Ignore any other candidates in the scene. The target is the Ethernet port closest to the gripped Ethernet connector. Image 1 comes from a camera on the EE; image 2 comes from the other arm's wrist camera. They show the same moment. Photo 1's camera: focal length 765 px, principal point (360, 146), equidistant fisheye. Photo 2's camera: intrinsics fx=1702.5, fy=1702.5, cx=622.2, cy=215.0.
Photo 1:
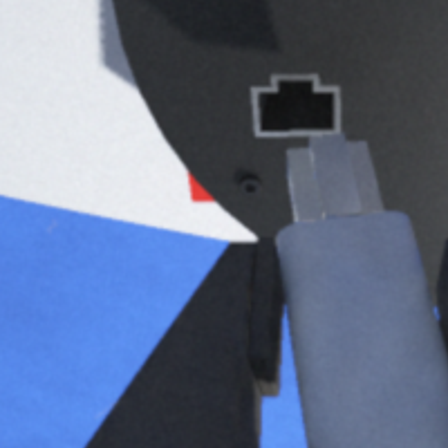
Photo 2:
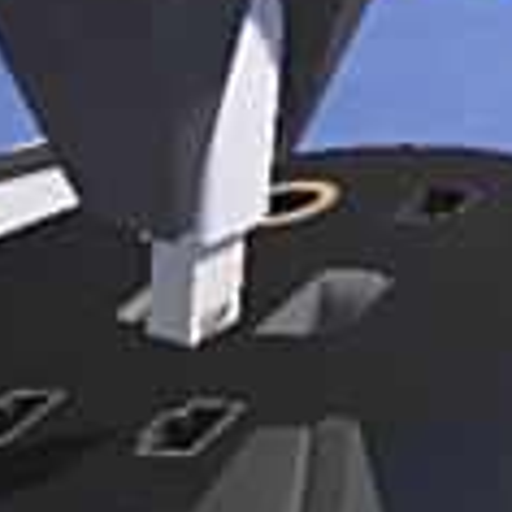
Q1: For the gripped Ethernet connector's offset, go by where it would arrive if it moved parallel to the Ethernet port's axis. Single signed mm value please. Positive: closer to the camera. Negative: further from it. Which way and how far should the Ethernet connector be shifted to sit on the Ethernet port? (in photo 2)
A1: 3.4
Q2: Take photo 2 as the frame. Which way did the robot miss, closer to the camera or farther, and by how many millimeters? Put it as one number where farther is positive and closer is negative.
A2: +3.4 mm
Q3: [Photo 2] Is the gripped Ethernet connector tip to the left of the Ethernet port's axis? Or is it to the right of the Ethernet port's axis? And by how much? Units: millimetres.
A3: 3.7 mm right
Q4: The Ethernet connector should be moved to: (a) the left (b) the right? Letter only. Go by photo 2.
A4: a
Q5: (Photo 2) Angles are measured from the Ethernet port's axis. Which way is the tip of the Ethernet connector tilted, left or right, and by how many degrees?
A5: Left, 17 degrees
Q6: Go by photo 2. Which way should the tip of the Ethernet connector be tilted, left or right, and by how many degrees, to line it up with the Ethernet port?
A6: Right, 17 degrees
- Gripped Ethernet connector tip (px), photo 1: (326, 159)
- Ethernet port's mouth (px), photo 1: (296, 111)
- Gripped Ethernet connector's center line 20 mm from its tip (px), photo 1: (349, 271)
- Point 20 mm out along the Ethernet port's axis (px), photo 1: (289, 182)
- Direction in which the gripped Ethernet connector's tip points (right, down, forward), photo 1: [-0.18, -0.72, 0.67]
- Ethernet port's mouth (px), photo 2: (191, 428)
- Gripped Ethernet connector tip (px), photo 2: (193, 327)
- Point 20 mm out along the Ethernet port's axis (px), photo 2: (155, 298)
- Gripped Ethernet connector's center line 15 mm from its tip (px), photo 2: (200, 225)
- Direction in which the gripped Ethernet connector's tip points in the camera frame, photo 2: [-0.15, 0.94, 0.32]
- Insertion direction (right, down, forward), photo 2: [0.14, 0.92, 0.38]
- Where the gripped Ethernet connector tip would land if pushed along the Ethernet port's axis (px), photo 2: (215, 410)
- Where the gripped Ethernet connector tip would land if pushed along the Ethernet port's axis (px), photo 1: (327, 115)
